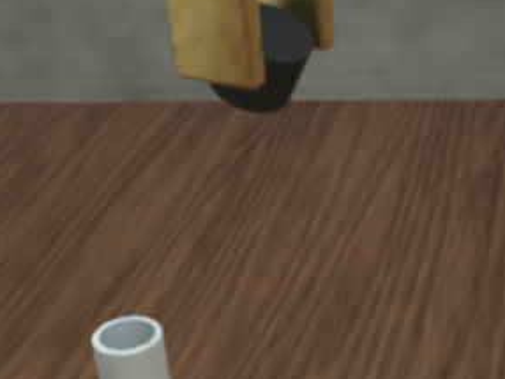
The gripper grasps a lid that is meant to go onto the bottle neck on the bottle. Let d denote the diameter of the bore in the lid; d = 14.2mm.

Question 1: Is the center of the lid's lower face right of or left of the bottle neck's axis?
Right

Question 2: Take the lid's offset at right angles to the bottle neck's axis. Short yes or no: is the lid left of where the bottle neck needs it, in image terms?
No

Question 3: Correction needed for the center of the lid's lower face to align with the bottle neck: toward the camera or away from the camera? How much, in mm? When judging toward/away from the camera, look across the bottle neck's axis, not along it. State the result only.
Toward, 28.2 mm

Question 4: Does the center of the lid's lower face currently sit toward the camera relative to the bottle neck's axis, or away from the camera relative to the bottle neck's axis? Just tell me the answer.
Away

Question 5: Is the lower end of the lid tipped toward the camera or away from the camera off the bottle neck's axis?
Away

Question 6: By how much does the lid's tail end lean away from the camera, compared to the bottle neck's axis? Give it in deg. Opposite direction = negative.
-21.1

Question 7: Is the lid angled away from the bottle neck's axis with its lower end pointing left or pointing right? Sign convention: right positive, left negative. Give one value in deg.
-21.6

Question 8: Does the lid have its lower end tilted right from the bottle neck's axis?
No

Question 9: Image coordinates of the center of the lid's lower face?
(248, 84)

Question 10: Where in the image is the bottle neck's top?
(126, 334)

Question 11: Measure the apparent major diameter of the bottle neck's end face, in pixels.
71 px

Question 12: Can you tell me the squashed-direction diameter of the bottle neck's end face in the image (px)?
37 px

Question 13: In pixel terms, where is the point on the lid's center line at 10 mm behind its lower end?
(264, 44)

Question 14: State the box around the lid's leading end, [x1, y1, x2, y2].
[206, 55, 290, 114]

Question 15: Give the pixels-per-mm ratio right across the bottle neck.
5.2

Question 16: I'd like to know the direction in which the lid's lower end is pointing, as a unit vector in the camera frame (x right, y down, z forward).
[-0.23, 0.64, 0.73]

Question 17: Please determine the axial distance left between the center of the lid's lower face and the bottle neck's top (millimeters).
35.8 mm

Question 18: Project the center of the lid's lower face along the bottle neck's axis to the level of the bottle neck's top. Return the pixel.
(265, 245)
